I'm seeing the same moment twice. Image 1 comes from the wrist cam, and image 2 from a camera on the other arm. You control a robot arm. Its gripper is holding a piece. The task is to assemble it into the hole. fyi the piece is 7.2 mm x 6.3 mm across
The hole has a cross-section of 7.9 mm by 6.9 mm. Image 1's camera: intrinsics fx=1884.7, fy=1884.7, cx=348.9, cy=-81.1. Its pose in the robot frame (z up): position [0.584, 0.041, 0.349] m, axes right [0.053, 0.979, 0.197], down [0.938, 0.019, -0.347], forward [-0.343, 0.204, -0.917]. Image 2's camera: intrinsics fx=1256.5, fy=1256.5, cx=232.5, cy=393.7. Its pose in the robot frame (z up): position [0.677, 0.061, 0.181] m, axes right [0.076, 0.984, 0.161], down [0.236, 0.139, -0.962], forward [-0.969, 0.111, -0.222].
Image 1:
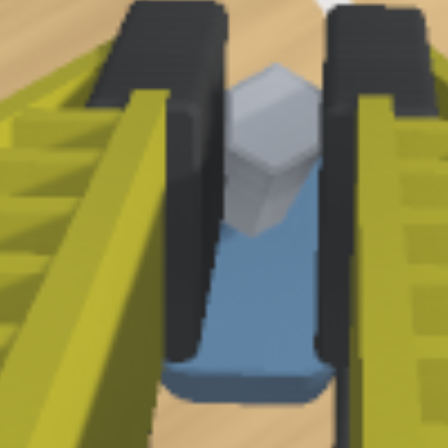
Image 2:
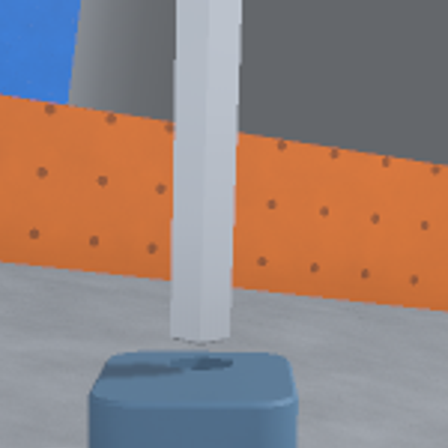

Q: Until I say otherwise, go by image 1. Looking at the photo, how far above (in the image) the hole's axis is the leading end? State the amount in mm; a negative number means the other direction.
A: -2.4
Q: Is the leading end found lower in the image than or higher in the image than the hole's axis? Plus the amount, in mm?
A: lower, 2.4 mm
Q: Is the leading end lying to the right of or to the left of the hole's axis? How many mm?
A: left, 0.1 mm
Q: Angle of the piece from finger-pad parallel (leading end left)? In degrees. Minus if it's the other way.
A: 3
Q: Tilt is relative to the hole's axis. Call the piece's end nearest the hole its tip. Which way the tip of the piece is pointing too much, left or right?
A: It points too much to the left.
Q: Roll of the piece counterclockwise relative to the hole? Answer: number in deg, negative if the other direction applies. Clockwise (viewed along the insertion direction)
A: 1
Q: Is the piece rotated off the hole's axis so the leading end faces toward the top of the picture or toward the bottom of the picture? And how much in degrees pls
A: up, 9°
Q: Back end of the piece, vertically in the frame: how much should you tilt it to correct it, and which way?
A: 9°, up
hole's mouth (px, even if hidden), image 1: (253, 188)
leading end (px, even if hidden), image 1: (252, 203)
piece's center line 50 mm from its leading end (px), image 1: (263, 160)
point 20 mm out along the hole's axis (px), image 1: (252, 140)
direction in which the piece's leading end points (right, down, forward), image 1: [-0.07, 0.21, 0.97]
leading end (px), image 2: (199, 335)
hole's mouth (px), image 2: (200, 363)
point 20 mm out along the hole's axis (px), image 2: (200, 179)
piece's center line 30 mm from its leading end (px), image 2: (207, 47)
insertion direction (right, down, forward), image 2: [-0.01, 0.98, 0.22]
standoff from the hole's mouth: 3.5 mm
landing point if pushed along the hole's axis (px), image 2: (199, 367)
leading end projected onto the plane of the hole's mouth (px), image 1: (252, 210)
